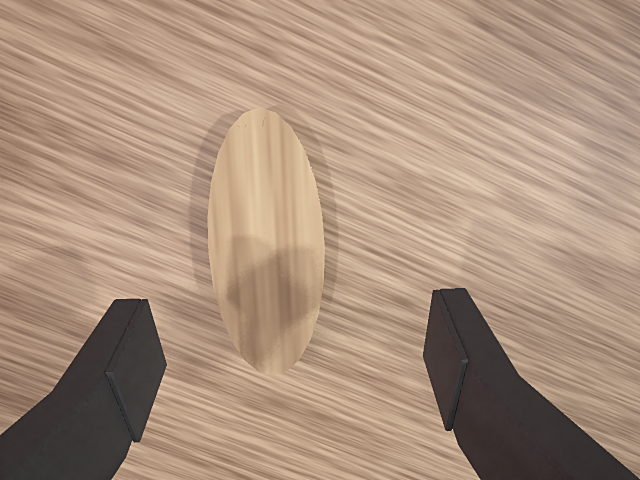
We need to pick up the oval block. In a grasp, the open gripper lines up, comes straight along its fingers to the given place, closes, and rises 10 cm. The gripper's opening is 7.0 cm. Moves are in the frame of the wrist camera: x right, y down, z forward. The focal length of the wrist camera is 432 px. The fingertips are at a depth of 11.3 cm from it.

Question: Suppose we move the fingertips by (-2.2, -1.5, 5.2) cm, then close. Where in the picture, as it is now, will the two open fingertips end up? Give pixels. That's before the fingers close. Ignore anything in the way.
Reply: (152, 264) and (336, 259)

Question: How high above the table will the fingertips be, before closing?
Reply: 1.1 cm

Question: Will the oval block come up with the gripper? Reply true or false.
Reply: true
